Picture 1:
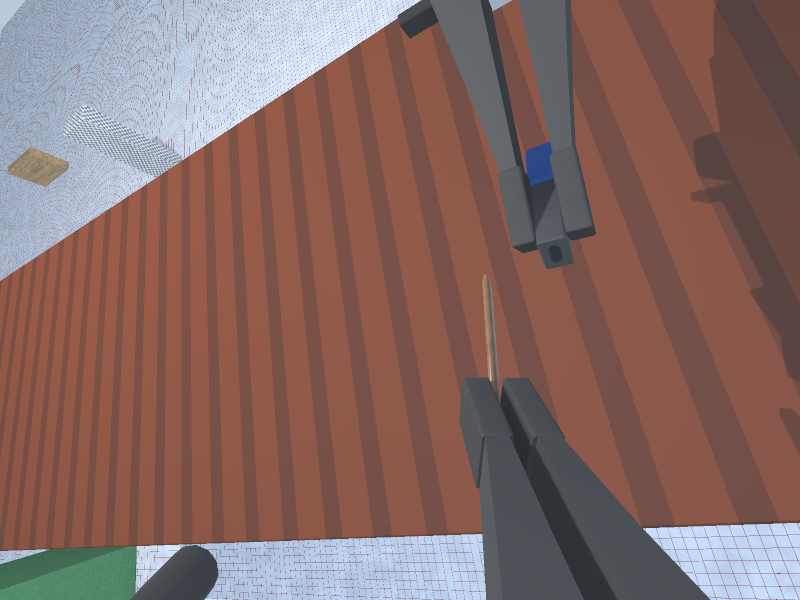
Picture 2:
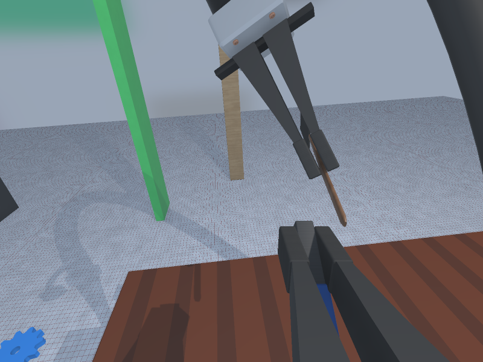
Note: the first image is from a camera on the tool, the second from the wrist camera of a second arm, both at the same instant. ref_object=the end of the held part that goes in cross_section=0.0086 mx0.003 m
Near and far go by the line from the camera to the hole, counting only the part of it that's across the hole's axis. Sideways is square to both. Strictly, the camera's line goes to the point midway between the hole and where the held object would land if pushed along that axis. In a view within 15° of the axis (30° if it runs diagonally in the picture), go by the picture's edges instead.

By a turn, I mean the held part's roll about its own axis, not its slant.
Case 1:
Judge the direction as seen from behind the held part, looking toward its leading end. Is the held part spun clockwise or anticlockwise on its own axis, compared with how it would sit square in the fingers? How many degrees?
anticlockwise, 23°
